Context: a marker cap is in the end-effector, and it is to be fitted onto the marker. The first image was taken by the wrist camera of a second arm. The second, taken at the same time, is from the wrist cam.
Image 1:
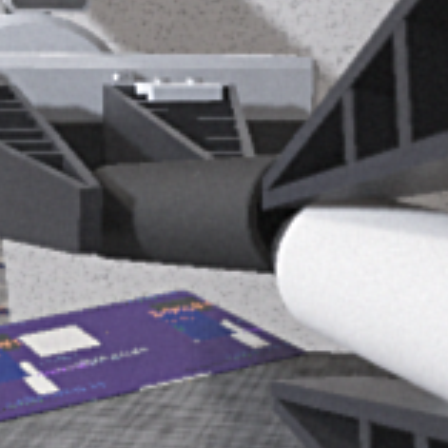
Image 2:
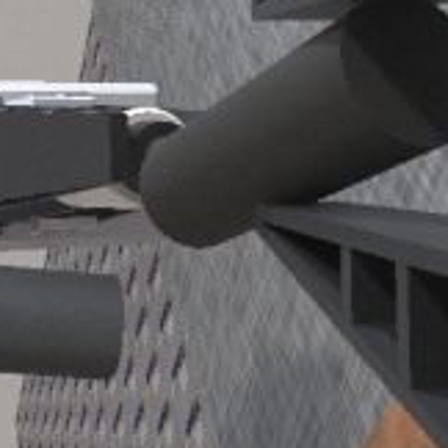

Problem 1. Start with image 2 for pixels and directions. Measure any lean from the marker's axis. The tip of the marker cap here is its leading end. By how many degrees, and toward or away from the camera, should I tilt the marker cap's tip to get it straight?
7 degrees, away from the camera.
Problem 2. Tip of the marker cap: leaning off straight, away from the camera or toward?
Toward
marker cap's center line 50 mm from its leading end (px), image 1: [115, 212]
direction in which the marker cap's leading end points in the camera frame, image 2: [-0.27, 0.33, 0.90]
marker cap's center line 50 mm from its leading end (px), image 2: [411, 68]
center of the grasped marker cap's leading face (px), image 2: [192, 190]
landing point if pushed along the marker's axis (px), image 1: [339, 227]
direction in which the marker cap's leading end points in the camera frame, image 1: [0.41, 0.03, -0.91]
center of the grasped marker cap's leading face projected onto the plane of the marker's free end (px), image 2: [162, 191]
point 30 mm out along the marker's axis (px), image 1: [214, 217]
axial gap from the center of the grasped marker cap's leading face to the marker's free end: 12.5 mm
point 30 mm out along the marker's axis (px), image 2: [258, 147]
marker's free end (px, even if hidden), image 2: [176, 155]
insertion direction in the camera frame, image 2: [-0.18, 0.10, 0.98]
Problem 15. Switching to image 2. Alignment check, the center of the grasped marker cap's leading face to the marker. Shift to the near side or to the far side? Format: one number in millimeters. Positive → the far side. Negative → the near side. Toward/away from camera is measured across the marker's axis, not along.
2.5
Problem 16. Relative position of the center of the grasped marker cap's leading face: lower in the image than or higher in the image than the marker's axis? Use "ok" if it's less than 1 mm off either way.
lower
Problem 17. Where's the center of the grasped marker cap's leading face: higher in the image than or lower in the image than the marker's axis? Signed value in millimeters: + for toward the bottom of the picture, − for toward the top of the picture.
5.1
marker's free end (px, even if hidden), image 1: [298, 247]
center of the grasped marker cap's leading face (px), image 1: [297, 215]
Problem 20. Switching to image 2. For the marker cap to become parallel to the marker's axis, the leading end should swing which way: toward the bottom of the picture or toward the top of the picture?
up
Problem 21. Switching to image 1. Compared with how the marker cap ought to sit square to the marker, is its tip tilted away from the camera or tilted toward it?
Away from the camera
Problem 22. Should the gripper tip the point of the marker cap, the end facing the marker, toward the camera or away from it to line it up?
Toward the camera
